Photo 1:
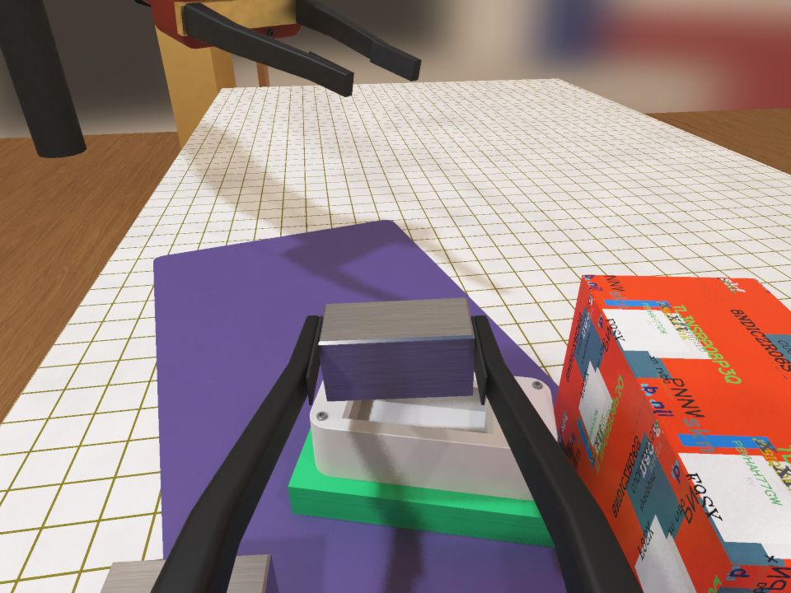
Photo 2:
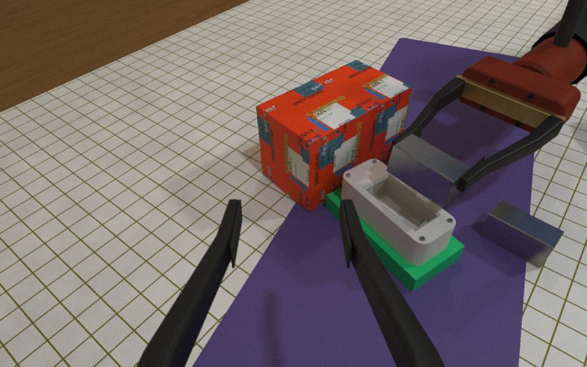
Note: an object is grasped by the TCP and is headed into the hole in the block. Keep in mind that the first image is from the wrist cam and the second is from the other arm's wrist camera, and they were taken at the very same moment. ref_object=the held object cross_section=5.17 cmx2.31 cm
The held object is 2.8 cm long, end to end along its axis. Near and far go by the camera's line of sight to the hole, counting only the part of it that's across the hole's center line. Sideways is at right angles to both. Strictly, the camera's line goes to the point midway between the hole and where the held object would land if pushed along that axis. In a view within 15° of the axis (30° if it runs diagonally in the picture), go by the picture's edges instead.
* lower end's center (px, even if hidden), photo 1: [399, 377]
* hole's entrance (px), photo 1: [420, 399]
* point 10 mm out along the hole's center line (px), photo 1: [420, 380]
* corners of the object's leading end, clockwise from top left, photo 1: [335, 361], [463, 356], [470, 395], [330, 401]
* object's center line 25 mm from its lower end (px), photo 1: [395, 324]
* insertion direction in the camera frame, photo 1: [0.00, 0.86, 0.52]
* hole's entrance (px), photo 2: [400, 200]
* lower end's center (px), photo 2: [421, 182]
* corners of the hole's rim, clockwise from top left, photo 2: [365, 188], [388, 175], [437, 214], [414, 229]
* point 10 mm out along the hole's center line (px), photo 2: [402, 192]
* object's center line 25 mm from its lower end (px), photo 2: [430, 158]
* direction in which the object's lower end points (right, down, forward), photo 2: [-0.05, 0.72, 0.70]
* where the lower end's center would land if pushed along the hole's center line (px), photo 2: [416, 200]
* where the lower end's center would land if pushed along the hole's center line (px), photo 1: [399, 416]

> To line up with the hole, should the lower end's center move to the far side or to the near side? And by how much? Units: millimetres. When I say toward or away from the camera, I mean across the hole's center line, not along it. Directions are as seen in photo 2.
near side, 5.0 mm

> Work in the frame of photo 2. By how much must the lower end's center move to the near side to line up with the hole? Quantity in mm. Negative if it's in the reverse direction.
+5.0

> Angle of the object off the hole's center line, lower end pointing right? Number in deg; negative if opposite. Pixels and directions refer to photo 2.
-4.0

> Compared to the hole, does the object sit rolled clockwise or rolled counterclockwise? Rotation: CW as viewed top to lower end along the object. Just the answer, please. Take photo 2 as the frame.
counterclockwise

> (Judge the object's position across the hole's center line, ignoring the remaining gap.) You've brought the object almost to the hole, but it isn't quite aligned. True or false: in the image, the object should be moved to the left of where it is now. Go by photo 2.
True

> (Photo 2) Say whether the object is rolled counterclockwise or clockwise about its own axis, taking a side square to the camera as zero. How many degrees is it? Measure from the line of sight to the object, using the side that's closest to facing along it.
clockwise, 21.3 degrees
